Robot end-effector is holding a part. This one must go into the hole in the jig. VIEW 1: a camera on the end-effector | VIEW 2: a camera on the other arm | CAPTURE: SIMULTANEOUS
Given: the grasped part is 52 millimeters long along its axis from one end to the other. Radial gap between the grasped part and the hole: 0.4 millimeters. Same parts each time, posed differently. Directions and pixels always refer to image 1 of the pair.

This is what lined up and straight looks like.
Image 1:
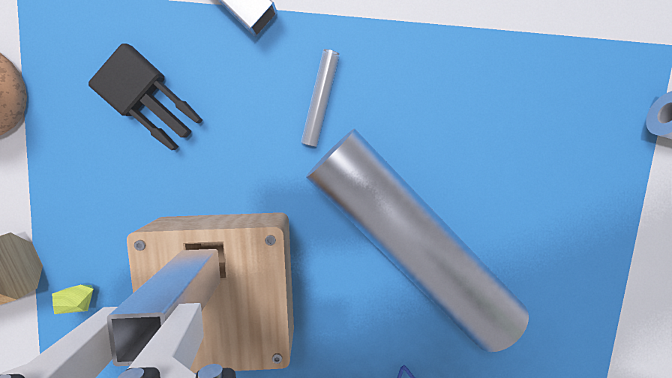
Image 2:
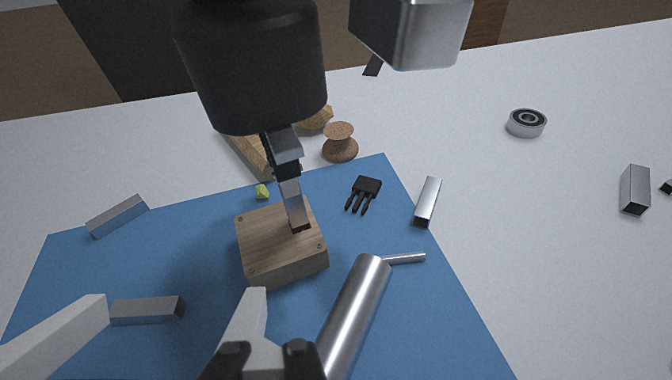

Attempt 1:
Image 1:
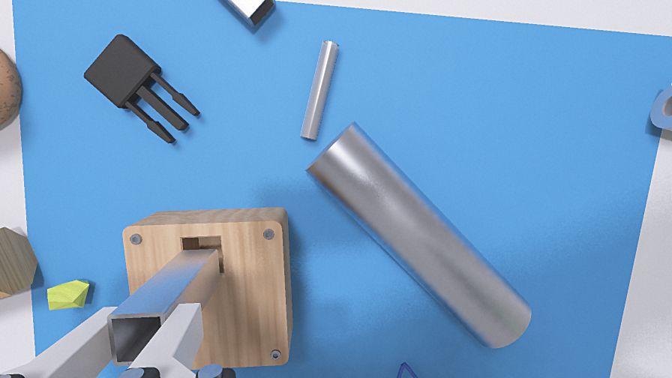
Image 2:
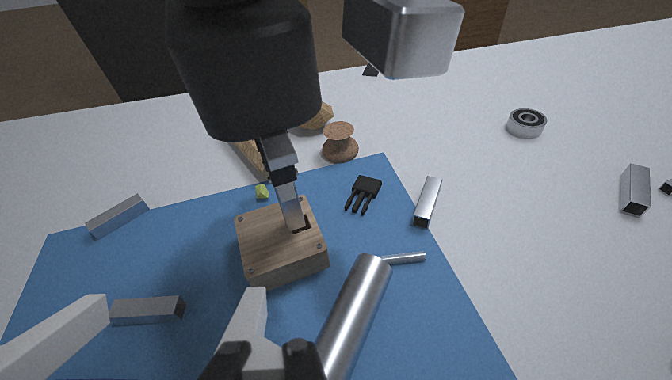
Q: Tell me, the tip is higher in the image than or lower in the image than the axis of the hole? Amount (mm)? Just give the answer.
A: Lower, 3.2 mm

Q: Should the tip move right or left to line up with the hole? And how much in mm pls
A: Left, 0.3 mm
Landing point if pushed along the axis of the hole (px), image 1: (203, 263)

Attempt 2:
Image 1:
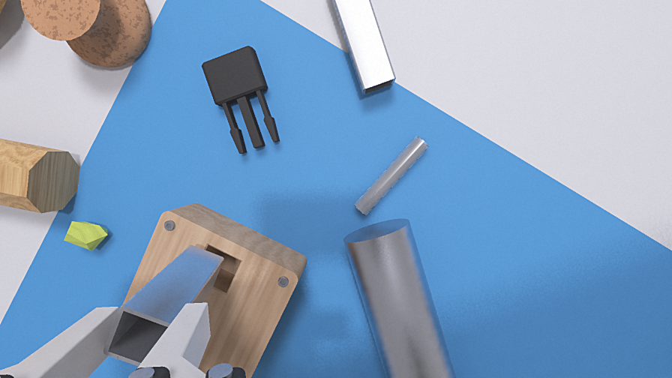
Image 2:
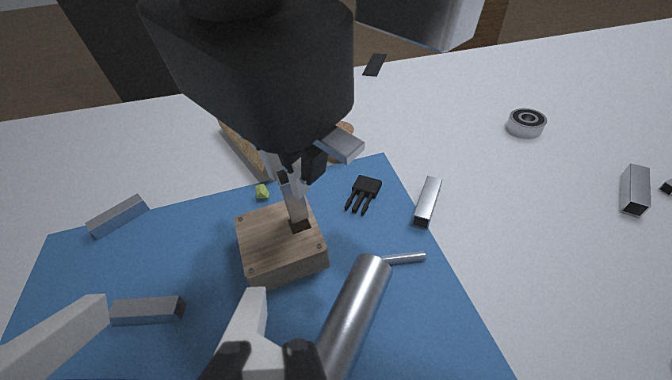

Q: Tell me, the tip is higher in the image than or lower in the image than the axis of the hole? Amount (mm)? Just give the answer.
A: Higher, 3.3 mm

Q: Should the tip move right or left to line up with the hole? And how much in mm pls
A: Right, 3.5 mm
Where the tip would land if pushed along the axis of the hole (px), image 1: (208, 261)

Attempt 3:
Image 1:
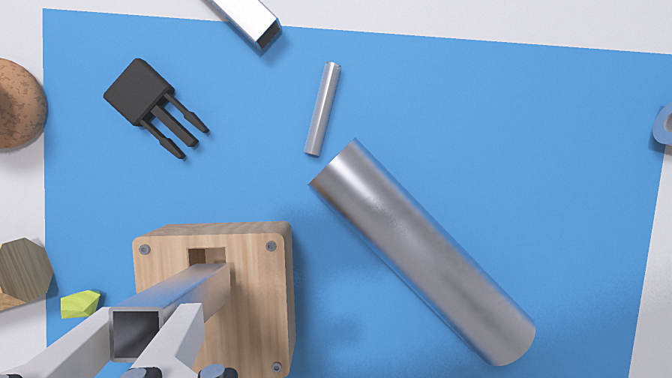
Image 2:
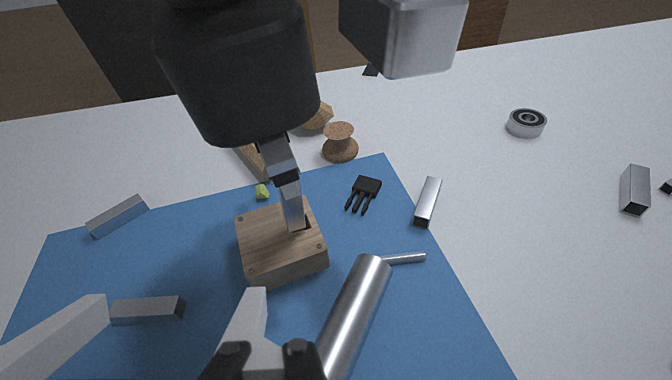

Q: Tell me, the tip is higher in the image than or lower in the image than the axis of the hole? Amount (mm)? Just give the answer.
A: Lower, 3.6 mm

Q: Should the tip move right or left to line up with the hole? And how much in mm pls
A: Left, 4.8 mm
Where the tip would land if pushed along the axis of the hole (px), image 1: (218, 274)

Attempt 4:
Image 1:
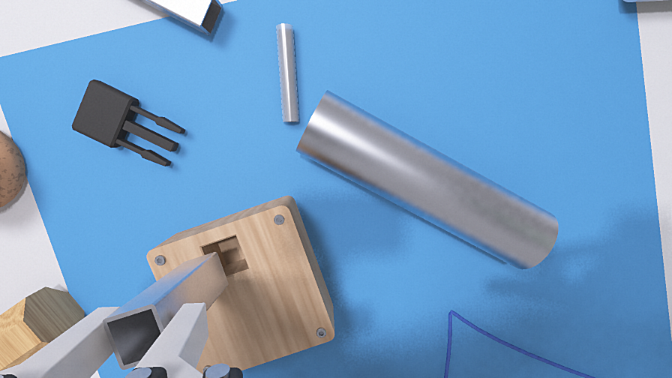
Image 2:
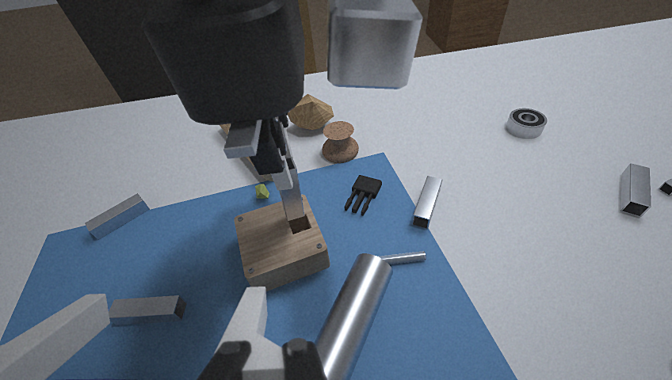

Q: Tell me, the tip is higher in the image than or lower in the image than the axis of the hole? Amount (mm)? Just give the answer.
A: Lower, 3.4 mm

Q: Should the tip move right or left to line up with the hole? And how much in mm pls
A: Right, 5.5 mm
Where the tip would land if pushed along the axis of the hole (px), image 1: (212, 266)

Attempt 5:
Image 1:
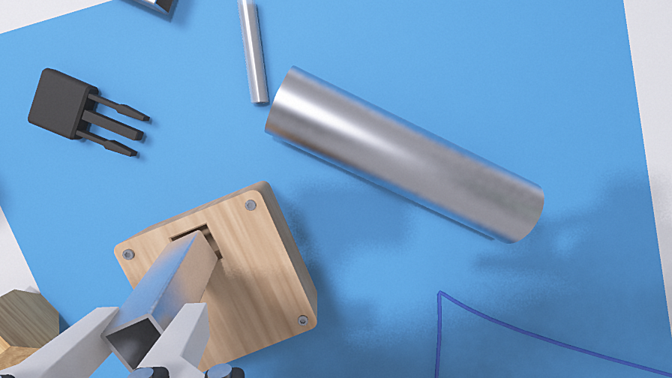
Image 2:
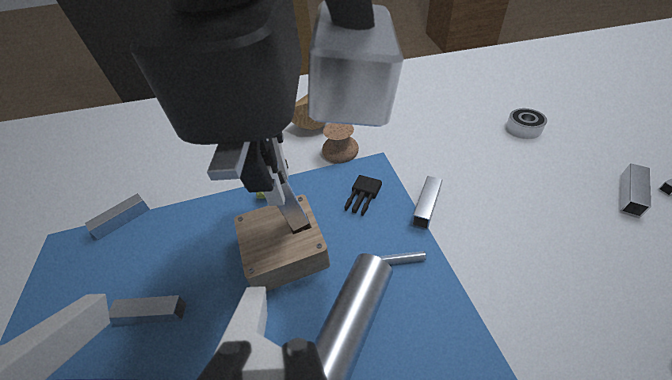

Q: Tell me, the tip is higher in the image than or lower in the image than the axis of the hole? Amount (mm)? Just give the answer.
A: Lower, 0.2 mm

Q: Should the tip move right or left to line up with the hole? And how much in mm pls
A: Right, 0.4 mm
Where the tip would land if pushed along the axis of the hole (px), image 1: (195, 249)
